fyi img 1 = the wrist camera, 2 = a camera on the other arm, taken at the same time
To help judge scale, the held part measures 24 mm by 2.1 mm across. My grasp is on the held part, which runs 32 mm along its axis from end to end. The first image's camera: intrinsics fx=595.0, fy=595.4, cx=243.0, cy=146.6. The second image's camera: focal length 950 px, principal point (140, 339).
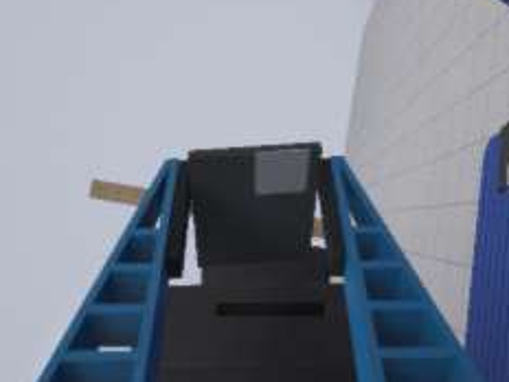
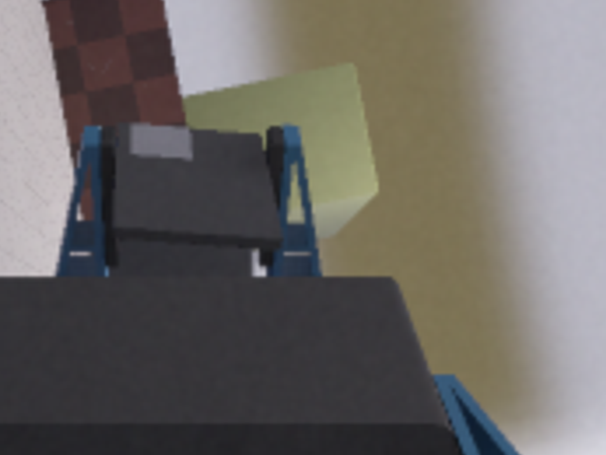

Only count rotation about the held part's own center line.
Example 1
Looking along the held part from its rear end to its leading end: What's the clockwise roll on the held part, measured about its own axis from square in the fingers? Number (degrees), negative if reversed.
-6
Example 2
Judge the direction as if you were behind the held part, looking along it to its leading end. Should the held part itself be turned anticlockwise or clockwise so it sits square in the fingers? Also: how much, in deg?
clockwise, 6°
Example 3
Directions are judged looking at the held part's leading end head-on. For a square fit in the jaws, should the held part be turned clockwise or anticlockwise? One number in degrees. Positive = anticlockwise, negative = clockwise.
6
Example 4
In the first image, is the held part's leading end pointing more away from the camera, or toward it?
away
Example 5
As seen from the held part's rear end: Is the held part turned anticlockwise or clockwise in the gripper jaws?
anticlockwise
